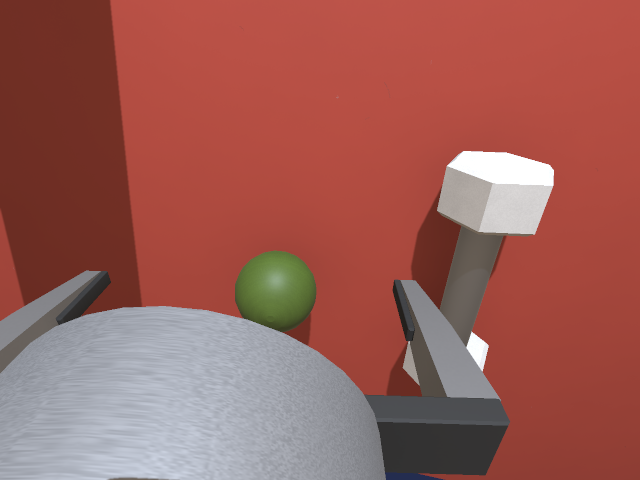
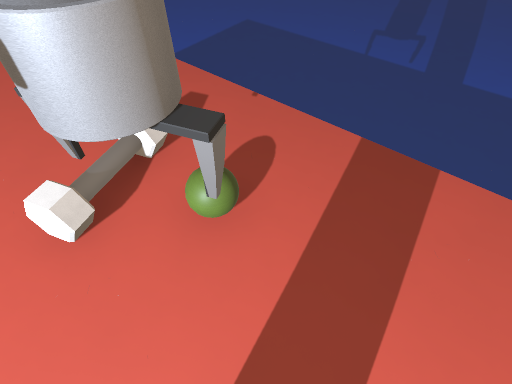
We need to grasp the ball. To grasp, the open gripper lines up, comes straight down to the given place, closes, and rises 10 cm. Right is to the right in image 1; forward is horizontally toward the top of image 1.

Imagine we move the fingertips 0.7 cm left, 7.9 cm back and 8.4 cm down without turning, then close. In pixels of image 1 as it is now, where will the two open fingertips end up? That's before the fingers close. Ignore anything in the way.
(201, 301) and (349, 305)

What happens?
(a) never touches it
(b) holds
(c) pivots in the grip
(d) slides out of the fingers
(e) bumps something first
b
